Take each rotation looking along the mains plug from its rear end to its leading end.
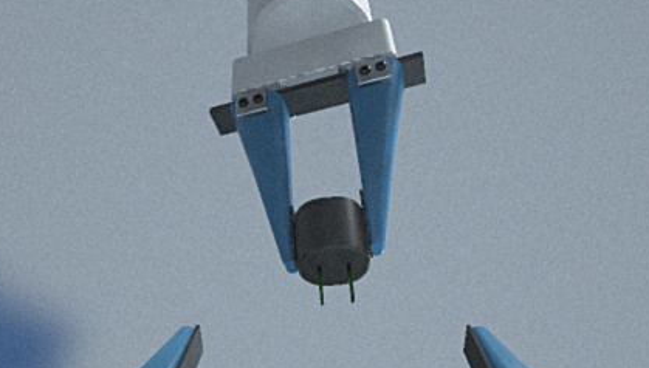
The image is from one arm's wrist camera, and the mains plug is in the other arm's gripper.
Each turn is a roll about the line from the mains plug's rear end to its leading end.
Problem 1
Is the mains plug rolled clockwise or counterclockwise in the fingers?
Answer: Counterclockwise
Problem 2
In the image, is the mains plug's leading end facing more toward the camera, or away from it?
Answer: Toward
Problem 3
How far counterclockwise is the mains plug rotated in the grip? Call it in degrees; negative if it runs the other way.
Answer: +11
